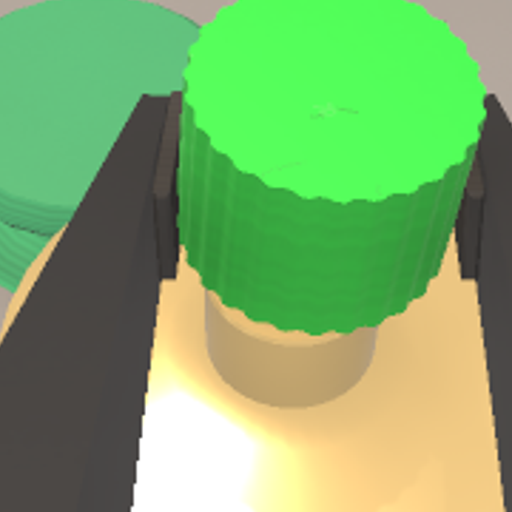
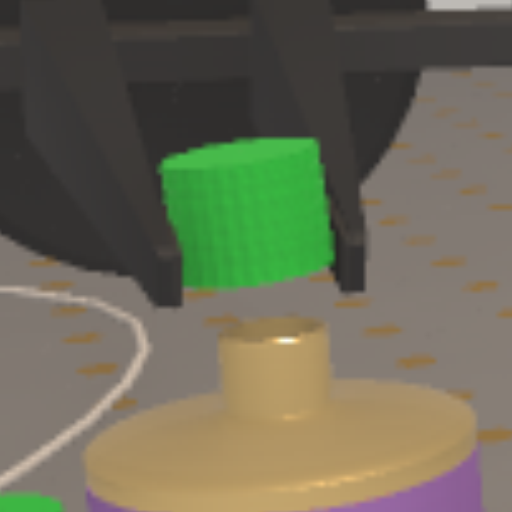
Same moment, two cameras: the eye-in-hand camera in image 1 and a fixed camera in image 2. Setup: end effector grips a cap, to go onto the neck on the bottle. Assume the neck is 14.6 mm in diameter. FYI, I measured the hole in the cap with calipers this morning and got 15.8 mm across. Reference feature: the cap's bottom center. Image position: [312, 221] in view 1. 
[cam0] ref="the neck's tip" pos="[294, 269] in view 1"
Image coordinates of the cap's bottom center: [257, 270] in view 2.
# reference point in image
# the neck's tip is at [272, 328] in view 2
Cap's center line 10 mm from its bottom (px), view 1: [327, 137]
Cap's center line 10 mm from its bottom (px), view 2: [245, 195]
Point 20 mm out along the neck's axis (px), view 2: [258, 179]
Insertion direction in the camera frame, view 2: [0.05, 0.98, 0.21]
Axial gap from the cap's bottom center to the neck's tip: 7.8 mm
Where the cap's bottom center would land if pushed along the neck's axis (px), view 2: [262, 327]
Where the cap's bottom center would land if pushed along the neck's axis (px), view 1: [308, 281]
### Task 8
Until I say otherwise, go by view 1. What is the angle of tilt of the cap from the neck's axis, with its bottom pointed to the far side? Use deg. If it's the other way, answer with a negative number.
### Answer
1
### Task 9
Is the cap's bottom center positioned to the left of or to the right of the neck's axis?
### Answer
Right
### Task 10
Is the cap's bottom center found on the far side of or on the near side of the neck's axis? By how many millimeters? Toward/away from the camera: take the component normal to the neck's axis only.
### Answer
1.1 mm to the near side
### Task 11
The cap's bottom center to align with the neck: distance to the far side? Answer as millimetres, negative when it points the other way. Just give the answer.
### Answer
1.1
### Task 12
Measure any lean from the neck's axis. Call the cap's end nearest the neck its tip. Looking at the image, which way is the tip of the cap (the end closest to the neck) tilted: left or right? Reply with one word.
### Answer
left
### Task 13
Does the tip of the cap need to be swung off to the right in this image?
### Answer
Yes.
